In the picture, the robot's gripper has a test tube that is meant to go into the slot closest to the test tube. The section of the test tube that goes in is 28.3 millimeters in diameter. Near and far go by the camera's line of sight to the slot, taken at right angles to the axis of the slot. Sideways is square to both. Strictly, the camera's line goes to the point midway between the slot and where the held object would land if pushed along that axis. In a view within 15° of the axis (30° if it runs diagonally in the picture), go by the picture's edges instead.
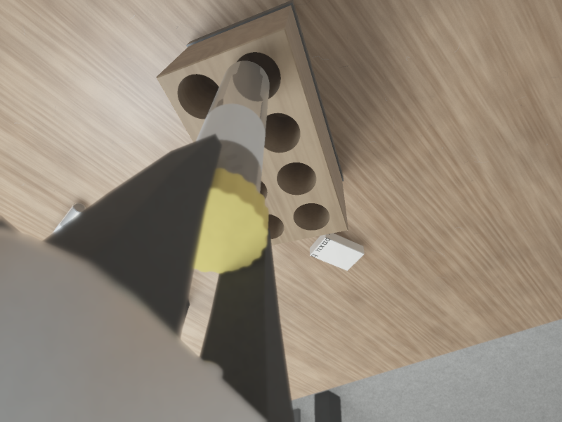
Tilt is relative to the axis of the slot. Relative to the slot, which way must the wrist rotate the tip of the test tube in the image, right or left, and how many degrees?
Right, 3 degrees
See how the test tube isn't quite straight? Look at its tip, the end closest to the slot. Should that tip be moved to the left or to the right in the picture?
Right
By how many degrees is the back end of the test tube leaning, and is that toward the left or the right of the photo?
3°, toward the right.
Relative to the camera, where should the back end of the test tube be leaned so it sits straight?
Away from the camera
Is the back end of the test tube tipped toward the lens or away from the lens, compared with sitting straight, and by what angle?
Toward the lens, 2°
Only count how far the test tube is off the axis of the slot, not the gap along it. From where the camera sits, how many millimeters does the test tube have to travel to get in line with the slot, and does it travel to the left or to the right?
4.2 mm, to the right
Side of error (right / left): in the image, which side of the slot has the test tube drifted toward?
Left
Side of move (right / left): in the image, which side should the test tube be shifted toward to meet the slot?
Right
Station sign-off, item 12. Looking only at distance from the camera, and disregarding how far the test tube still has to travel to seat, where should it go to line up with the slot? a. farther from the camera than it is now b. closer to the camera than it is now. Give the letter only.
b
